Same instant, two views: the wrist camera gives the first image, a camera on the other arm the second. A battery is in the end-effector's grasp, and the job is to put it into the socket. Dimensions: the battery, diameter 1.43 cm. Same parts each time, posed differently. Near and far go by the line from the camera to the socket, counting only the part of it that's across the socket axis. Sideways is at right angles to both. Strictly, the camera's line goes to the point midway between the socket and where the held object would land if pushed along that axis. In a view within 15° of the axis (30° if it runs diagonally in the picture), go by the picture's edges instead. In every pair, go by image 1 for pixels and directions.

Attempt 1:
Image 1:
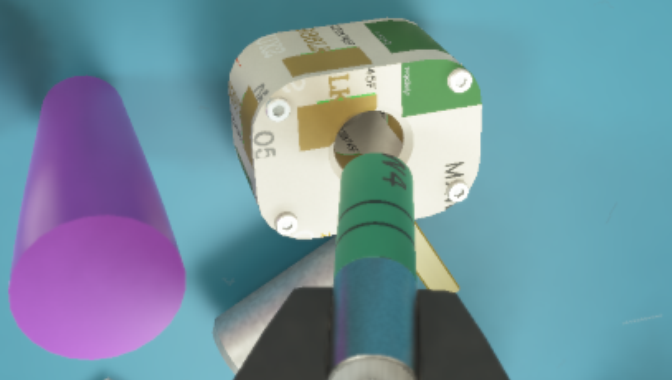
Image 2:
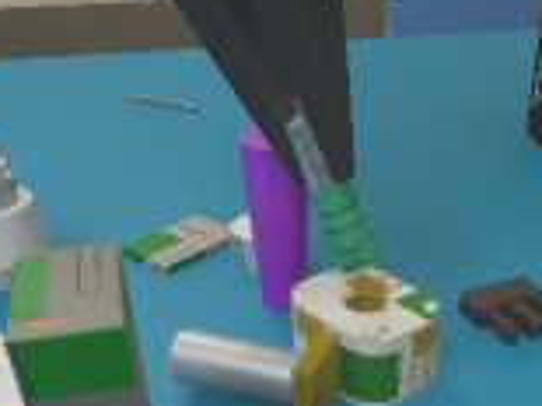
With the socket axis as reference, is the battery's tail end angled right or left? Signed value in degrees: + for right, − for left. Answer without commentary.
-21

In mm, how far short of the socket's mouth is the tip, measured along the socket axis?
12.0 mm

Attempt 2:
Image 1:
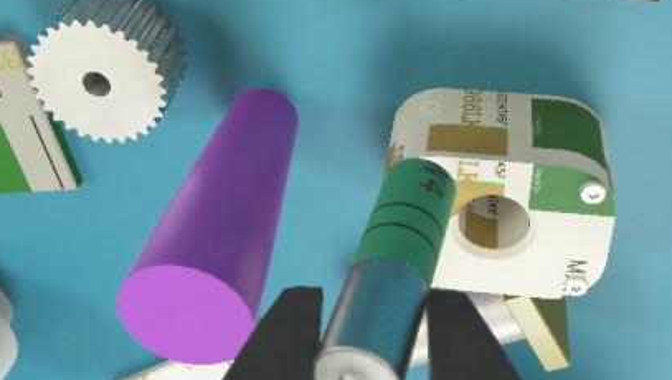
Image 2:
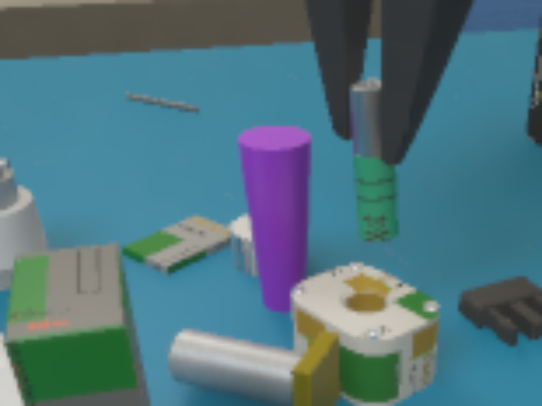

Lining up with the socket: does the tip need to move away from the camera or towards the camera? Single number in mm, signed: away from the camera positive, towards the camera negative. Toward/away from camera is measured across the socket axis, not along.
19.5

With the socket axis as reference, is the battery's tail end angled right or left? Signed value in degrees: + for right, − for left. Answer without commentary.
-7

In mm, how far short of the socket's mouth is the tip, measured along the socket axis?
12.4 mm
